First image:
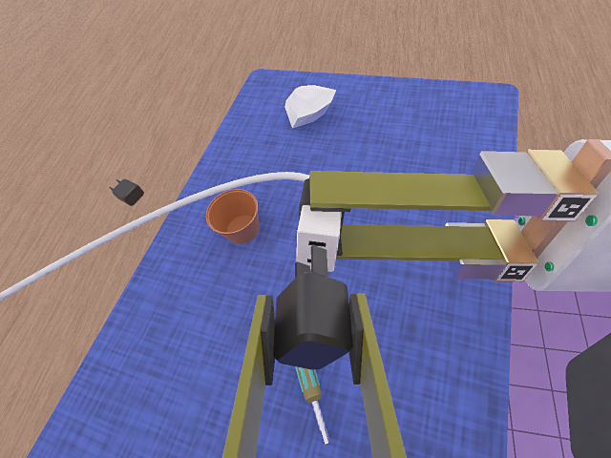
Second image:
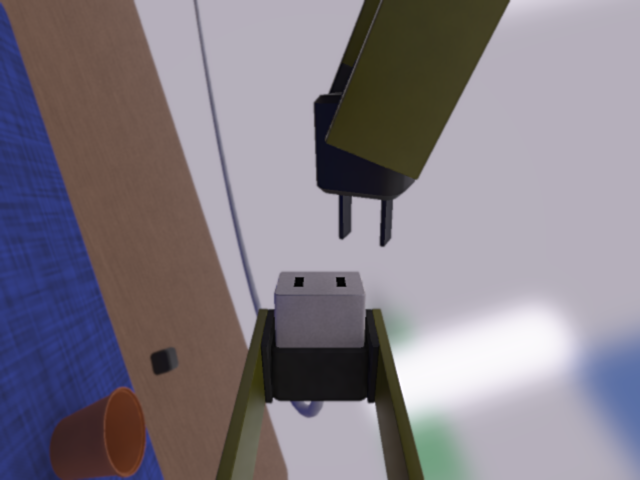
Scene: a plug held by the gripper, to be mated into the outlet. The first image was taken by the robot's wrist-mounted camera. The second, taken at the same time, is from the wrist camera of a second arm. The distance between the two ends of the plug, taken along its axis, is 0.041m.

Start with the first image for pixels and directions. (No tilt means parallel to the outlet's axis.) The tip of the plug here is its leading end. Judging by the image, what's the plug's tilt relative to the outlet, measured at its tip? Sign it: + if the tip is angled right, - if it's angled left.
-7.7°
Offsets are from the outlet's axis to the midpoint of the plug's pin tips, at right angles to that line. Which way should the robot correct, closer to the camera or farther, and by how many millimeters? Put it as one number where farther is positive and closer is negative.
+13.3 mm
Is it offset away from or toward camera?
Toward
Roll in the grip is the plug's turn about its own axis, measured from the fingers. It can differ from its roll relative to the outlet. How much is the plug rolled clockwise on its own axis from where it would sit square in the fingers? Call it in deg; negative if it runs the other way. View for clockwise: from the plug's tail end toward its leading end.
30.9
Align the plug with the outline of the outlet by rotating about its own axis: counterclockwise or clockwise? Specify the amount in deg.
Counterclockwise, 27.6 deg
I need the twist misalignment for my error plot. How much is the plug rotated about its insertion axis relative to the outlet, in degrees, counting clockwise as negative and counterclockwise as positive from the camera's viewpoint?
-27.6°
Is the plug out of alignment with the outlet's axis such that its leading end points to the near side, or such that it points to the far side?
Near side
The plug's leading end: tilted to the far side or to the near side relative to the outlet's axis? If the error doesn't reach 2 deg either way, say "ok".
ok
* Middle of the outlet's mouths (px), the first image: [316, 253]
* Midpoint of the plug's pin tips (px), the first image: [310, 256]
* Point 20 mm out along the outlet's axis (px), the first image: [311, 290]
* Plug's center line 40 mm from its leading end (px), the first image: [312, 354]
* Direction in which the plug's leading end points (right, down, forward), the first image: [0.00, -0.75, 0.66]
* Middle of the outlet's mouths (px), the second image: [320, 281]
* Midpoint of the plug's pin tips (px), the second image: [364, 239]
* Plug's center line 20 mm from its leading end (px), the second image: [366, 173]
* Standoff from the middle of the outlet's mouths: 1.28 cm
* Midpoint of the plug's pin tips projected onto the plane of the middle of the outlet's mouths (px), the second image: [363, 279]
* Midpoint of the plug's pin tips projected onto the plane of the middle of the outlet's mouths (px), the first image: [314, 232]
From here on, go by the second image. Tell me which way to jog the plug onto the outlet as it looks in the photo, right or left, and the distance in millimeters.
Left, 13.2 millimeters
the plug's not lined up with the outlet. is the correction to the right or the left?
to the left
